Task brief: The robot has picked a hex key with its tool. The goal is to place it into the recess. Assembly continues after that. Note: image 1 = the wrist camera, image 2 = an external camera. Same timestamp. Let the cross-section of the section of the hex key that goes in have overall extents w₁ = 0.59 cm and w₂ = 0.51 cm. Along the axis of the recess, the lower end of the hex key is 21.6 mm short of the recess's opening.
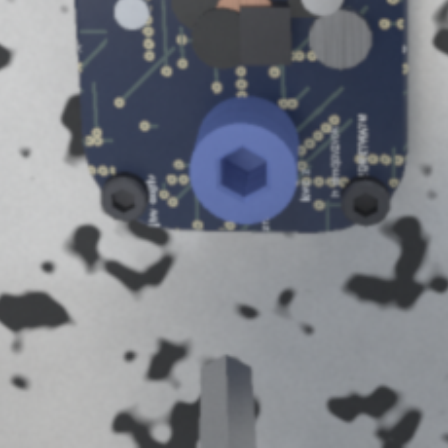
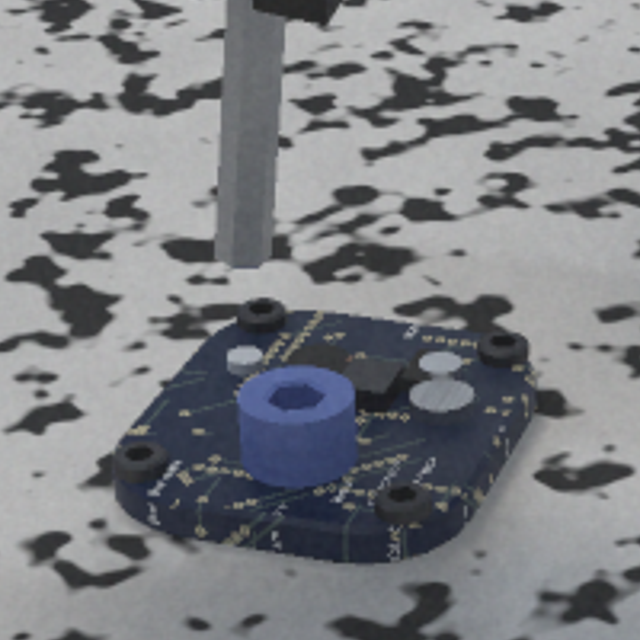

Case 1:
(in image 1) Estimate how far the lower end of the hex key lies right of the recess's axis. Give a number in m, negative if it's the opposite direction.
+0.002

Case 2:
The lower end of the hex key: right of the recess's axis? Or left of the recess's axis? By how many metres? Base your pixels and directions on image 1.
right, 0.002 m

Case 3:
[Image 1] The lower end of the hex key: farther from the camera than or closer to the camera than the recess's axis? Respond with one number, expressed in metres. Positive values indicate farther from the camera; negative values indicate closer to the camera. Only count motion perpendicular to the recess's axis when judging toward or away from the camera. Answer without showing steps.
+0.011

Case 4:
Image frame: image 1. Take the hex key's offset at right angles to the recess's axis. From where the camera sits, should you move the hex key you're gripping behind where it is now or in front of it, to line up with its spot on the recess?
In front

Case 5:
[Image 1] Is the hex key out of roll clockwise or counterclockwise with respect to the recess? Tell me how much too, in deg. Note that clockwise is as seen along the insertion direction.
clockwise, 1°

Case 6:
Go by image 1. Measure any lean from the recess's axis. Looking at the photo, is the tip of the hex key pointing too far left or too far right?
It's pointing too far left.

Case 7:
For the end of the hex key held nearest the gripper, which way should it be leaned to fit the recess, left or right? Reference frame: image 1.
left

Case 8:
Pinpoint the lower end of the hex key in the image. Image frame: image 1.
[226, 378]

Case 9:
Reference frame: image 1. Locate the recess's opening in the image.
[243, 174]

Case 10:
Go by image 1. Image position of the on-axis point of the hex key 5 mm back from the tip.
[227, 412]

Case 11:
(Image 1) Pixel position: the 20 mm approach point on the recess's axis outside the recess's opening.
[227, 270]

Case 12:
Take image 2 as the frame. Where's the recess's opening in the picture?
[295, 394]

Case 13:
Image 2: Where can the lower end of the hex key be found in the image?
[242, 259]

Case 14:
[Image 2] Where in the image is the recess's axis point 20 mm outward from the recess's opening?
[285, 228]

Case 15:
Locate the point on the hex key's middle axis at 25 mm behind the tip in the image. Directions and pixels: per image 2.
[255, 26]

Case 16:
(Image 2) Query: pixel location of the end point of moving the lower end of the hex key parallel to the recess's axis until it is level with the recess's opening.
[256, 442]

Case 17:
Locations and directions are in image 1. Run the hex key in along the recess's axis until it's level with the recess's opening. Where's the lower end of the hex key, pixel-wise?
[243, 257]
